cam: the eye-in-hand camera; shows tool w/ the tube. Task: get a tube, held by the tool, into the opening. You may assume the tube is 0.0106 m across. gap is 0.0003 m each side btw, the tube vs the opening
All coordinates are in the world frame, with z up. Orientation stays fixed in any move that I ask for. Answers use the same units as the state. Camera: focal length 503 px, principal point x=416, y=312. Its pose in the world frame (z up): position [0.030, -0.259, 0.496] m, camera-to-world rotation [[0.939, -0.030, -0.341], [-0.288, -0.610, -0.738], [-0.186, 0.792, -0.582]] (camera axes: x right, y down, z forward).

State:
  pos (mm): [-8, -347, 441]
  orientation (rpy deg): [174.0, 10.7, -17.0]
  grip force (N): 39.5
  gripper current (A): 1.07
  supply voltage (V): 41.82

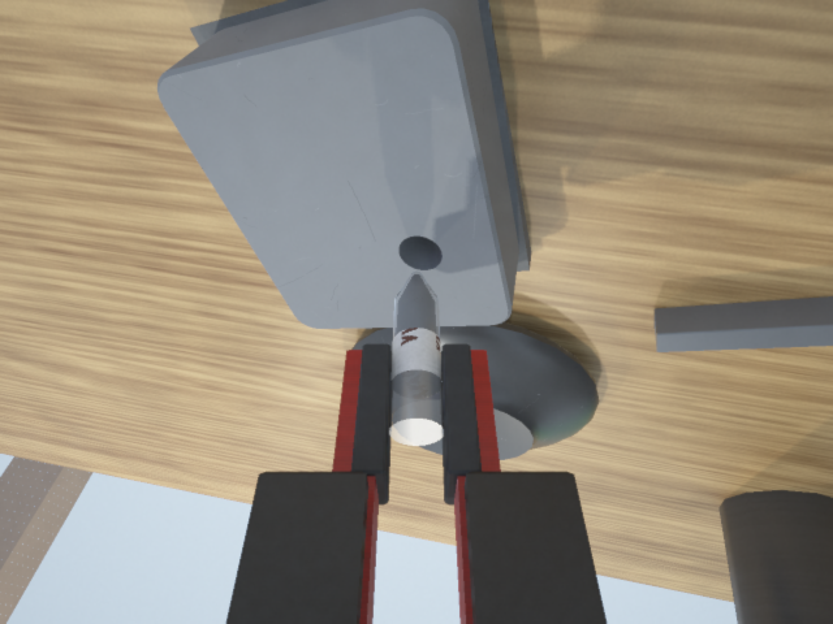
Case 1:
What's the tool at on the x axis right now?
-8

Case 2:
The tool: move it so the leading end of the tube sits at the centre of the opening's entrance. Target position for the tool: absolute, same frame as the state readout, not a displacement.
[-7, -344, 437]
